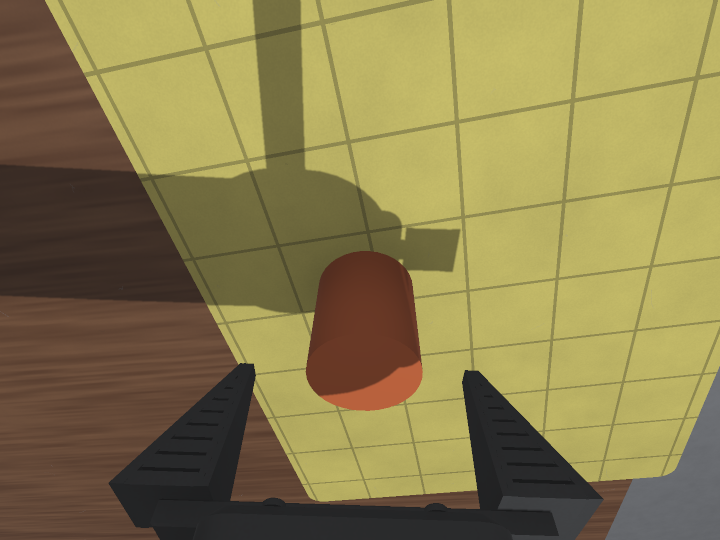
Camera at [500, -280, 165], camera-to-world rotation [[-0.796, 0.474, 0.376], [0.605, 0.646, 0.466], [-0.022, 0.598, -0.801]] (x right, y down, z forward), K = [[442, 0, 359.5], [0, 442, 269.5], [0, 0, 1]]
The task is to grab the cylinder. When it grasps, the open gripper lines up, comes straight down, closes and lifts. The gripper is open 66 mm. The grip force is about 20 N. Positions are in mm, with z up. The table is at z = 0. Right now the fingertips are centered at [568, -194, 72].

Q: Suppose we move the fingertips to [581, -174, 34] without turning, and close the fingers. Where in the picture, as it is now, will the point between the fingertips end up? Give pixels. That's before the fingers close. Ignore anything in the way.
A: [366, 339]

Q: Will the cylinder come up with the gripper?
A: Yes
